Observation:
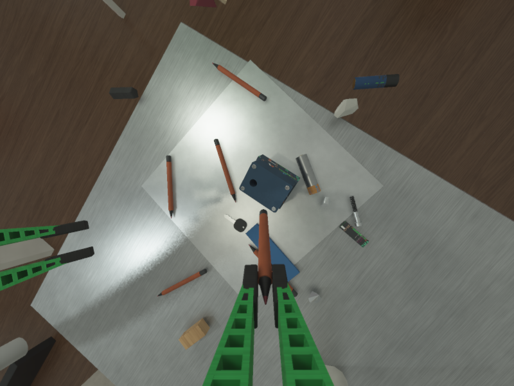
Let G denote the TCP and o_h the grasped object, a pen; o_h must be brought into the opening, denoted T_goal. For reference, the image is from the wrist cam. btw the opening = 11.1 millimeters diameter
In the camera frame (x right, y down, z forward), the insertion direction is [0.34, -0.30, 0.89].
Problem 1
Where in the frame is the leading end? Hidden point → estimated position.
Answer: (263, 212)

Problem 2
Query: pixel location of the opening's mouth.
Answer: (253, 183)

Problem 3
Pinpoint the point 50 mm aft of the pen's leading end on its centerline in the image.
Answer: (263, 233)

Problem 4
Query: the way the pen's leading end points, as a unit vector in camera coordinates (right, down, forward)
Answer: [0.01, -0.29, 0.96]

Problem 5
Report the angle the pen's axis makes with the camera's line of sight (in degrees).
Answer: 23 degrees

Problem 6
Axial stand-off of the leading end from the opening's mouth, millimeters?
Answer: Can't tell exactly from this far: probably 27 to 55 mm. A closer look would help.

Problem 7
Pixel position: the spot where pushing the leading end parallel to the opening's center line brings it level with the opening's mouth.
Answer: (273, 199)

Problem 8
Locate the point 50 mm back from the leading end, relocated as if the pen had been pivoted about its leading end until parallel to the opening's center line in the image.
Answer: (246, 233)

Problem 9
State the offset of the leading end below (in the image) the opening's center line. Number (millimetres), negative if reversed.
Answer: 20.4

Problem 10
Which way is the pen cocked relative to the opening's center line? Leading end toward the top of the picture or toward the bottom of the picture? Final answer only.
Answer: down

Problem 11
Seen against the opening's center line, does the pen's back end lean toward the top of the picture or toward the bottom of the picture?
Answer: up

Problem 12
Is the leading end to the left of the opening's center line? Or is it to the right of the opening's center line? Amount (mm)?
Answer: right, 30.3 mm

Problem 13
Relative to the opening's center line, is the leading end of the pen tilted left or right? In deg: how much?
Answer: left, 19 degrees

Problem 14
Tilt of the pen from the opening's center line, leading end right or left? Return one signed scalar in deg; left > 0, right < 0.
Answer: 19
